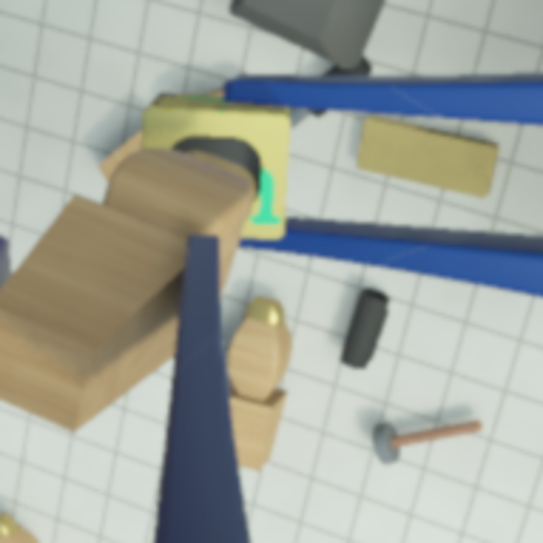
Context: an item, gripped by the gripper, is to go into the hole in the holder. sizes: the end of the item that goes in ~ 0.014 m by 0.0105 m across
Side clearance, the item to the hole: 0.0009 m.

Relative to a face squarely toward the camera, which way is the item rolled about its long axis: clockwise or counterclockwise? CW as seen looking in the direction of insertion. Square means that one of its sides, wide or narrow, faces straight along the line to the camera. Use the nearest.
Counterclockwise

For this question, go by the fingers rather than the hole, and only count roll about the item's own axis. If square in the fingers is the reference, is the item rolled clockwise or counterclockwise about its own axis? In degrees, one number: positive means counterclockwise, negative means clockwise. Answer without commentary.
-16

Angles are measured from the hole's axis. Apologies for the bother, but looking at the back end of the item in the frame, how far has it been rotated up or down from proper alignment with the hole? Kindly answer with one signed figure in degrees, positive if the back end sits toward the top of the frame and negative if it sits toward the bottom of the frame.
-11°

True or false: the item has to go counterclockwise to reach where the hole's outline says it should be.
True.

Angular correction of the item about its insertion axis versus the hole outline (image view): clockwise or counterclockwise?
counterclockwise

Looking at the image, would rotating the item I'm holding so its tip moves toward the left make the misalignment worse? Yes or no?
No

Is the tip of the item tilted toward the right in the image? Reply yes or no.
yes

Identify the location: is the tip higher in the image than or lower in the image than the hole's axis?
Higher

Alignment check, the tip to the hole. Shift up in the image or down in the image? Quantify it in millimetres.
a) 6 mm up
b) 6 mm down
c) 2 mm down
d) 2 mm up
c
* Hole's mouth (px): (213, 174)
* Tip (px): (221, 181)
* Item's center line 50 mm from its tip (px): (89, 311)
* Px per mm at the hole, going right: 5.6
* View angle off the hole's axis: 10°
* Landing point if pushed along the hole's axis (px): (225, 163)
